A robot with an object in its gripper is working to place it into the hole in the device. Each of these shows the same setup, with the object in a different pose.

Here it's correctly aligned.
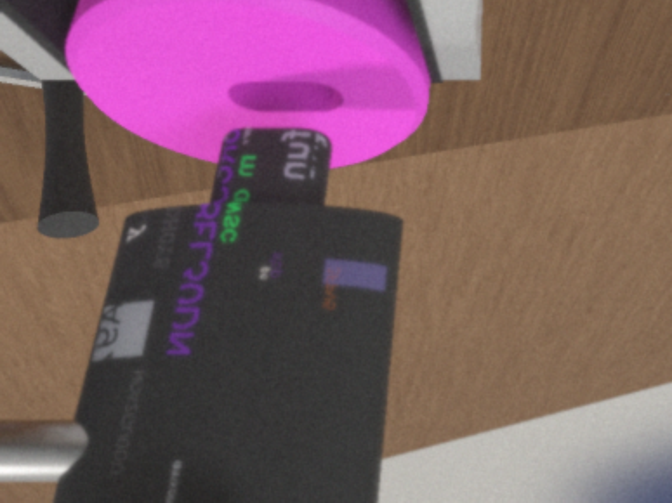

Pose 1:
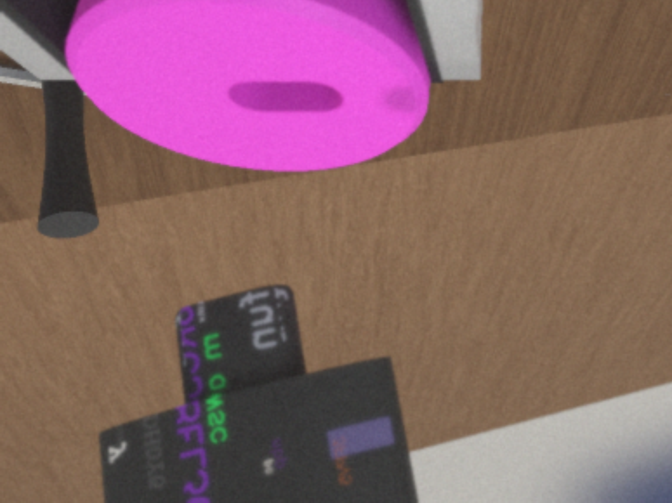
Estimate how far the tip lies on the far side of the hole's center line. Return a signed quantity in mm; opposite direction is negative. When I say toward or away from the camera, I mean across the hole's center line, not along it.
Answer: 4
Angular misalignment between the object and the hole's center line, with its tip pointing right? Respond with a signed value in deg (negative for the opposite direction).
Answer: -17
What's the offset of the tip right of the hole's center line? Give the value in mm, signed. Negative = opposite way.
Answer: -2
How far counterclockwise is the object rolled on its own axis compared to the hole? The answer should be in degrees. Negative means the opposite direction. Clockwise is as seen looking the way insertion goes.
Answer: 1
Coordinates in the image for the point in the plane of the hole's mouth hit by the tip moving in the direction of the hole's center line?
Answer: (269, 109)

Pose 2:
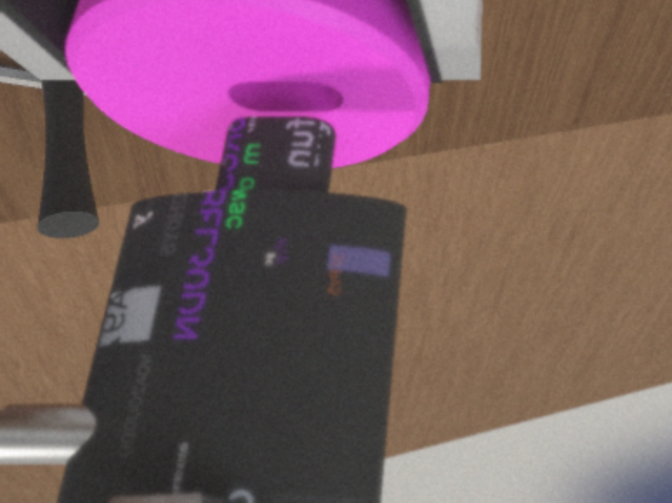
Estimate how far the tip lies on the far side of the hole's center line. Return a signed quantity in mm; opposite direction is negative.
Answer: 0
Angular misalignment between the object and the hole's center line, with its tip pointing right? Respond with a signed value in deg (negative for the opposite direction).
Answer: 0
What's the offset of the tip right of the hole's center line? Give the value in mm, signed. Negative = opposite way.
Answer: 0
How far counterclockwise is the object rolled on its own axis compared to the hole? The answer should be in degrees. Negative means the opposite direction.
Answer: 0
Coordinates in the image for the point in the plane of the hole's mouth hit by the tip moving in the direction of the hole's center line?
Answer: (288, 98)

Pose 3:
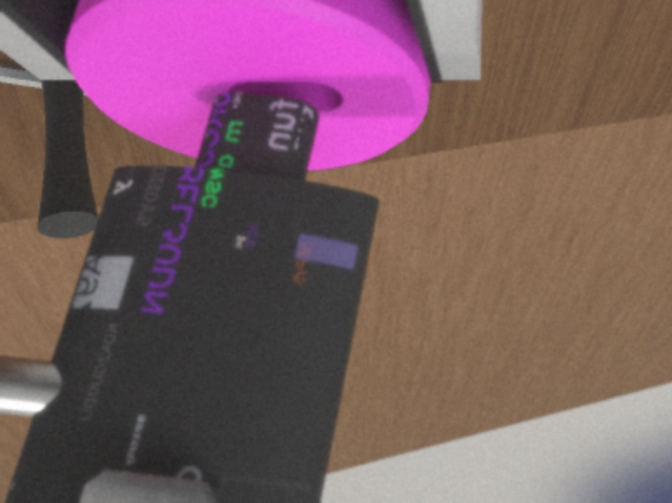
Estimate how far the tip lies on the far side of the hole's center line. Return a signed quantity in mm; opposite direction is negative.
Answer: 1
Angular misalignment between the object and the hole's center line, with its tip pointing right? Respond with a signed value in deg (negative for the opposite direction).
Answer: 4
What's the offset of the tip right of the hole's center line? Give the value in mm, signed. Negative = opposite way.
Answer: -2
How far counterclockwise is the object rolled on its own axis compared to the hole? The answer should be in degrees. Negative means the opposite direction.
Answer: -2
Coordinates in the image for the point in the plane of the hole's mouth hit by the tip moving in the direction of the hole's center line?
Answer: (269, 98)

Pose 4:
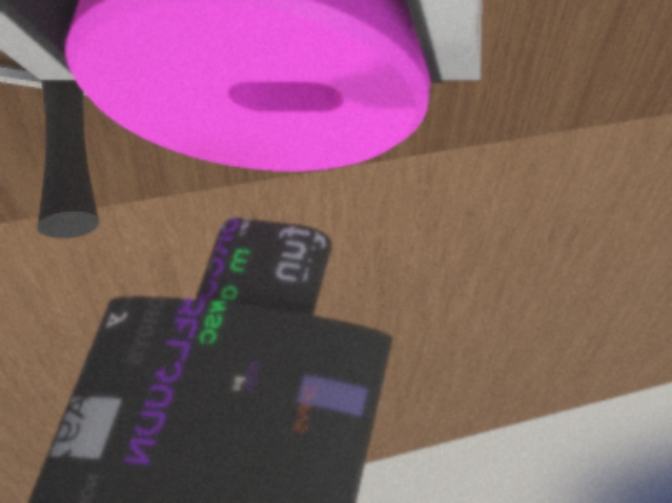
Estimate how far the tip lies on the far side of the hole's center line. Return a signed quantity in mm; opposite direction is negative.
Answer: 1
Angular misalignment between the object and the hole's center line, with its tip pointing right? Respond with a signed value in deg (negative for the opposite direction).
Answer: 7
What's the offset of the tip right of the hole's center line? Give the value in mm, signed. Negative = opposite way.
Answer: 2
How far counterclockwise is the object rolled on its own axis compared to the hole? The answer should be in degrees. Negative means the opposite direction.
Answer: 0
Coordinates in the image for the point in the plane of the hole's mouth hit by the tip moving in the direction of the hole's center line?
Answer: (299, 103)

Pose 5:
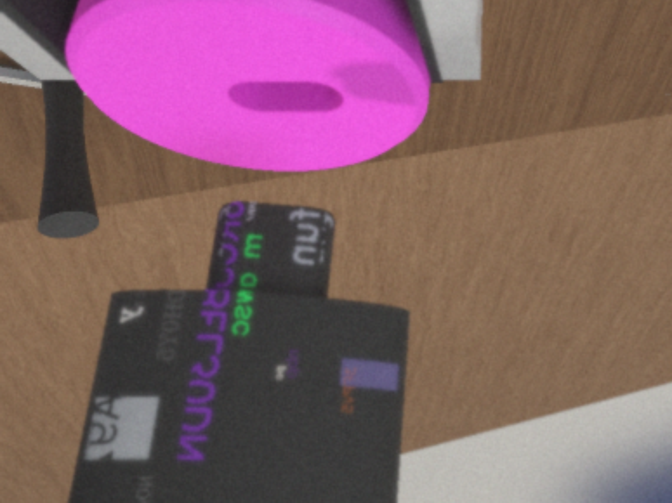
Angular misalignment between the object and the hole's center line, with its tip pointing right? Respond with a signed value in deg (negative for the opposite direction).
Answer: -2
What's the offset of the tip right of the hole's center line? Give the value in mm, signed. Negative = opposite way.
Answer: 2
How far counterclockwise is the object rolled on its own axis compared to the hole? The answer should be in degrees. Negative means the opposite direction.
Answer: -15
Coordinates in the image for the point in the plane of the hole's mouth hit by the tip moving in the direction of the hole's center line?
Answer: (297, 97)

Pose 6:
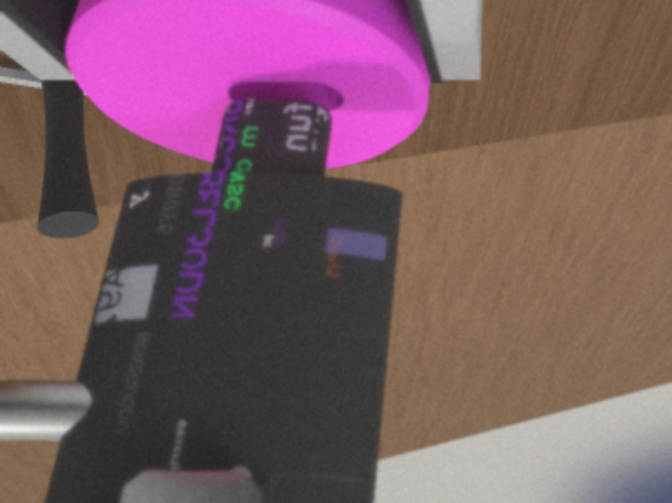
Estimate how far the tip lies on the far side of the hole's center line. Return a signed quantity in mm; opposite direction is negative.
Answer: 0
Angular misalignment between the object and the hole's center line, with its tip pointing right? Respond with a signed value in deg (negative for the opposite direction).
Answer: 0
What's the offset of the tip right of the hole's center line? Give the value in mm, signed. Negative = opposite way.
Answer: -1
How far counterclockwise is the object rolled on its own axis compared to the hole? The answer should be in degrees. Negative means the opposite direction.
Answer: -3
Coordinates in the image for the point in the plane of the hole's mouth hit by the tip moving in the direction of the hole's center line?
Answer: (282, 97)

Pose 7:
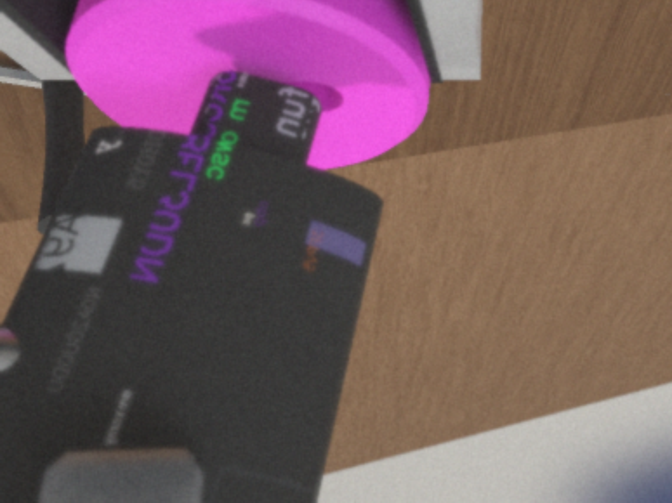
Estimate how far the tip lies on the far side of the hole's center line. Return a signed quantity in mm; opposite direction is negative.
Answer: -6
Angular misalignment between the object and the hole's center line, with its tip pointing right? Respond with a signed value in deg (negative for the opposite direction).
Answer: 6
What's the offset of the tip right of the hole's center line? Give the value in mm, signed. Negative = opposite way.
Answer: -3
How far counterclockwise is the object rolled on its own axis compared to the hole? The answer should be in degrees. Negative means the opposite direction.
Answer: -19
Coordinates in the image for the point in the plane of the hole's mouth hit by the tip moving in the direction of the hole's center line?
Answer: (271, 72)
